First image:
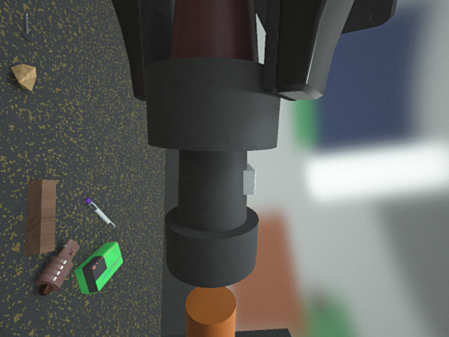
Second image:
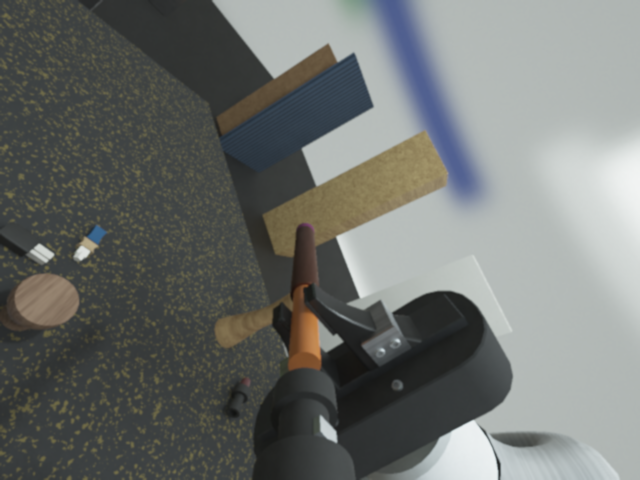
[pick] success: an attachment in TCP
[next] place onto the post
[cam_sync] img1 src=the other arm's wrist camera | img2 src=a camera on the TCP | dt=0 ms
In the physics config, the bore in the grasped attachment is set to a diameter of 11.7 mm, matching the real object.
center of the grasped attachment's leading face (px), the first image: (211, 256)
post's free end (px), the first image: (211, 301)
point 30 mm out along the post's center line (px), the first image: (213, 173)
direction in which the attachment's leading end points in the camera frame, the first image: [-0.03, 0.98, 0.20]
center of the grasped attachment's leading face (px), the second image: (304, 391)
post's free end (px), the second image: (304, 365)
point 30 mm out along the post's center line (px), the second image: (304, 448)
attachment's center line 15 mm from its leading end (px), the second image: (304, 435)
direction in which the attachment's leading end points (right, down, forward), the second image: [-0.04, -0.32, 0.95]
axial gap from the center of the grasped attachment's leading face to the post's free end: 11.5 mm
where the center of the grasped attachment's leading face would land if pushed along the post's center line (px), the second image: (304, 365)
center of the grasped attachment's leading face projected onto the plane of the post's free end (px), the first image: (211, 301)
